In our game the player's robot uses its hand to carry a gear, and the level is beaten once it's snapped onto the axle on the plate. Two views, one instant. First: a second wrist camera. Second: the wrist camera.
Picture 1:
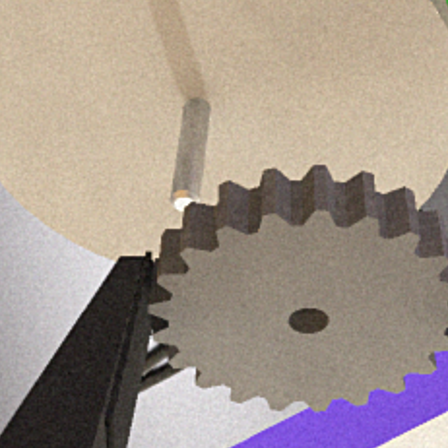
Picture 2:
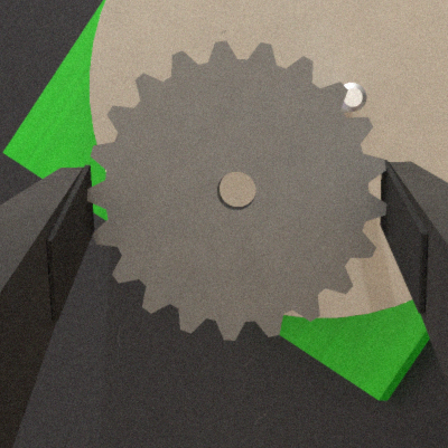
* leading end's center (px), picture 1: [307, 274]
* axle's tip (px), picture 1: [184, 204]
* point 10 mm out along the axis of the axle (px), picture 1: [179, 242]
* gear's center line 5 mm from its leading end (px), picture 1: [307, 299]
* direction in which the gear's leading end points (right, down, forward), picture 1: [-0.02, -0.63, 0.78]
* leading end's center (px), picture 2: [237, 188]
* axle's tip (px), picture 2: [352, 97]
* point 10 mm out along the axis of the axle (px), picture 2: [358, 95]
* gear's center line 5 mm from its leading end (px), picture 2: [237, 189]
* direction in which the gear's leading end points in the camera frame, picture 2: [0.02, -0.03, 1.00]
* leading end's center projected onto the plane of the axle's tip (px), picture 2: [237, 178]
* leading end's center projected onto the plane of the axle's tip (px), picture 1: [307, 143]
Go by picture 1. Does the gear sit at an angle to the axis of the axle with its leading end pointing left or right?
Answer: left
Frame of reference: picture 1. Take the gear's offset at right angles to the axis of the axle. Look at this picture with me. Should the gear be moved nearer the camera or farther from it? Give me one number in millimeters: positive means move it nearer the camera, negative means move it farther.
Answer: -18 mm
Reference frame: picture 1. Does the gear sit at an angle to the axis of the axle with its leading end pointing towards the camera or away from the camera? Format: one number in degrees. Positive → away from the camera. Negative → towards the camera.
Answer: -1
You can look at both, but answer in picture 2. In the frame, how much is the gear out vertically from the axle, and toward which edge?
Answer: 17 mm, toward the bottom edge
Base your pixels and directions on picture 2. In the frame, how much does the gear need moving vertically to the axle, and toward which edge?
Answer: 17 mm, toward the top edge
